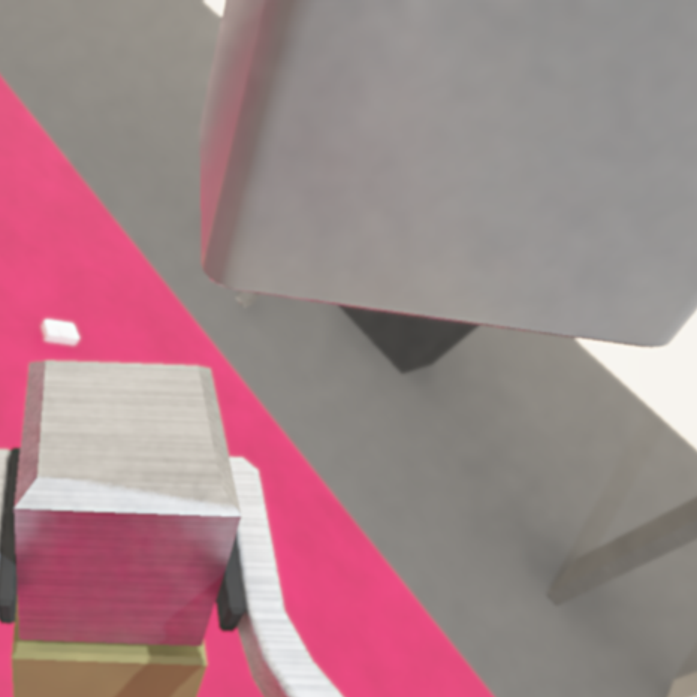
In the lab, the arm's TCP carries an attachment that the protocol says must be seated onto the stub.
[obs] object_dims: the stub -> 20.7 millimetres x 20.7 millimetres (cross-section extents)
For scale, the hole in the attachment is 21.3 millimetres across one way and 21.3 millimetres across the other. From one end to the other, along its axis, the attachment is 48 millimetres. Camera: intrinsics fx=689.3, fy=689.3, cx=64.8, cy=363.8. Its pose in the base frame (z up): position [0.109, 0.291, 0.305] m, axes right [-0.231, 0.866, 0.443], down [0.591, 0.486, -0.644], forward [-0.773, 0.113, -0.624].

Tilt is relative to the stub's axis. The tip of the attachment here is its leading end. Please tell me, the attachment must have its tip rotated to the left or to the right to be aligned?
To the right.
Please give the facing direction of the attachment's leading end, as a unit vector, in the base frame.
[-0.03, 0.38, -0.92]
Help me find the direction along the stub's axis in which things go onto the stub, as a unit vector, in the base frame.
[-0.04, 0.42, -0.91]
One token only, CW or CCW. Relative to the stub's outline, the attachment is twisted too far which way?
CW
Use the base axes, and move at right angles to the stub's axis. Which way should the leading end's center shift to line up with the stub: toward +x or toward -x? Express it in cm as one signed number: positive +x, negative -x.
-0.4
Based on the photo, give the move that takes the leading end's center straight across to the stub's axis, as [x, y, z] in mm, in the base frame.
[-4.0, -14.8, -6.7]
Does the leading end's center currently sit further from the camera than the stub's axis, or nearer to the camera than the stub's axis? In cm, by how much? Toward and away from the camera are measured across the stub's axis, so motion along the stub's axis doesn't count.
0.3 cm nearer
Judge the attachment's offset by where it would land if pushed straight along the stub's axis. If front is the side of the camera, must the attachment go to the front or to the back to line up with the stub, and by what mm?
To the back, 3 mm.
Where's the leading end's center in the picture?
[386, 212]
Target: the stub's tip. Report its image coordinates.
[125, 416]
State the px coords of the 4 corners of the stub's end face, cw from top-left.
[45, 360], [197, 365], [220, 484], [37, 477]
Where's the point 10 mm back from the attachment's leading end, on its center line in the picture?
[451, 56]
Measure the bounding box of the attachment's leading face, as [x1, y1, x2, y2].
[198, 120, 683, 356]
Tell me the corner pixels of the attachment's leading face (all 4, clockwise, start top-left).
[198, 120], [513, 160], [683, 356], [200, 288]
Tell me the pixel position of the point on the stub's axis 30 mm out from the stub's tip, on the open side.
[158, 122]
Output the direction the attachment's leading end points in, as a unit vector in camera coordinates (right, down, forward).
[-0.07, 0.76, 0.64]
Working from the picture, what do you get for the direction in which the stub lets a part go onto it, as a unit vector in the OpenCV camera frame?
[-0.02, 0.76, 0.65]
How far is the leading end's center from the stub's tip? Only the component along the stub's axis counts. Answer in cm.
2.7 cm
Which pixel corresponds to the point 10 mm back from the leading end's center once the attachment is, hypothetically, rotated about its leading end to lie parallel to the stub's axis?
[443, 55]
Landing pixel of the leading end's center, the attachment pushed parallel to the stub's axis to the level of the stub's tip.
[290, 477]
